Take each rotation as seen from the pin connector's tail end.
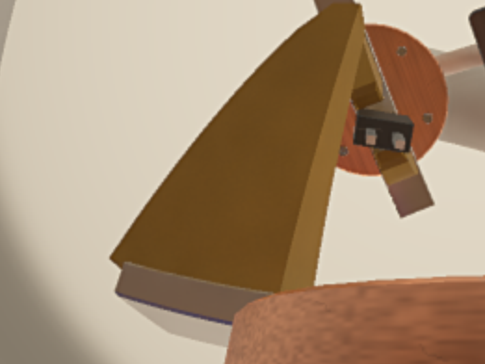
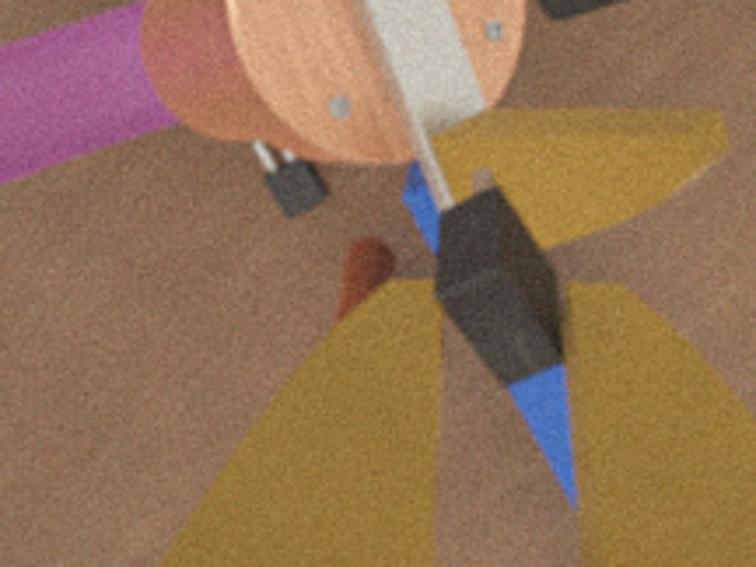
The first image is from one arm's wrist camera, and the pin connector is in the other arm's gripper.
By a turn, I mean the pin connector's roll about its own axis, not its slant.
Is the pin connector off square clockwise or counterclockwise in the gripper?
counterclockwise

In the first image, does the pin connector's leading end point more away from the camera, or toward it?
toward
